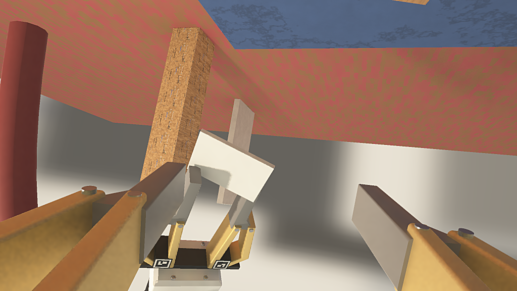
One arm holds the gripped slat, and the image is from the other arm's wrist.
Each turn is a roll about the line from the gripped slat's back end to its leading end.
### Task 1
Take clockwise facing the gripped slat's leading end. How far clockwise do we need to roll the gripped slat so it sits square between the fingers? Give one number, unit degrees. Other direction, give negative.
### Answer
-26.8
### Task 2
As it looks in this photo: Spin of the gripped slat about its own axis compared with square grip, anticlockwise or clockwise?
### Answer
clockwise
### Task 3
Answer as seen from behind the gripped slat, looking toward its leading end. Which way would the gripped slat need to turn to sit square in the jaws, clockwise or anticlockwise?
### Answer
clockwise
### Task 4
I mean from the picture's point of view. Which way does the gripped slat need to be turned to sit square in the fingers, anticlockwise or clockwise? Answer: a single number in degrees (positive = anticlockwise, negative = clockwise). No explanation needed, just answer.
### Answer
26.8
